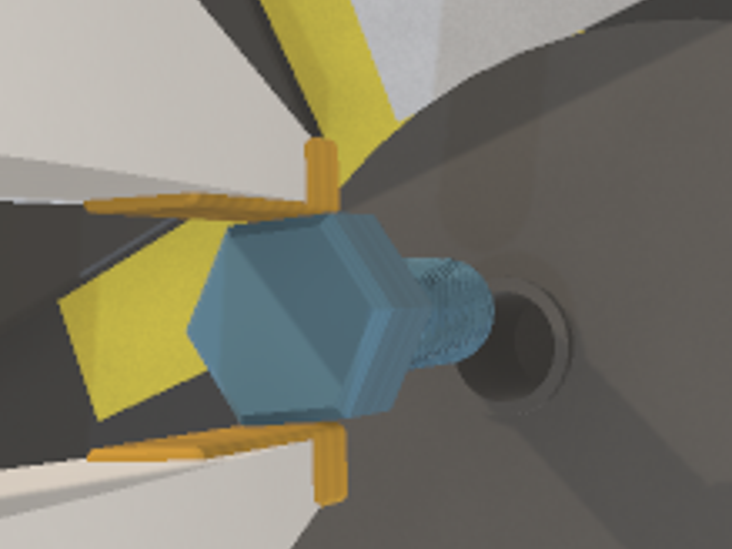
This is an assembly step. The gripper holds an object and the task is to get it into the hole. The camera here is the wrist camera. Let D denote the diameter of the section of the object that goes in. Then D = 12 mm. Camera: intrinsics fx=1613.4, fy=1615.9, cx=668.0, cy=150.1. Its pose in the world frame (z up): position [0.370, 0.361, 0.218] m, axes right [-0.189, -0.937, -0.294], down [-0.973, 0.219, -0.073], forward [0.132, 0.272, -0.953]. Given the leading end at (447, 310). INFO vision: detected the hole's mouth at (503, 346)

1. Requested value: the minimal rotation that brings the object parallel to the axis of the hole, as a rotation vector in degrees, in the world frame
[0, 0, 0]
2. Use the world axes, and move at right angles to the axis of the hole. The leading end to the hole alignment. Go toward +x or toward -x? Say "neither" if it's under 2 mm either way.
-x
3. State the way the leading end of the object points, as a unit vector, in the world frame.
[0.00, 0.00, -1.00]
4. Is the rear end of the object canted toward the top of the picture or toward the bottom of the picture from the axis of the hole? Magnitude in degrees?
0 degrees
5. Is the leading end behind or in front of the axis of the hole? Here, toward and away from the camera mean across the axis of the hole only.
Behind
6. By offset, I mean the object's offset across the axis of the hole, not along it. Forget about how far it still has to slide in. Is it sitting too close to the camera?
No
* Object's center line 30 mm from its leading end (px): (313, 318)
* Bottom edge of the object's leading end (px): (451, 362)
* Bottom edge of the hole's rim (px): (507, 402)
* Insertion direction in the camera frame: [0.29, 0.07, 0.95]
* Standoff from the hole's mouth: 0.0046 m
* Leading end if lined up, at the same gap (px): (487, 348)
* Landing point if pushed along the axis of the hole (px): (464, 309)
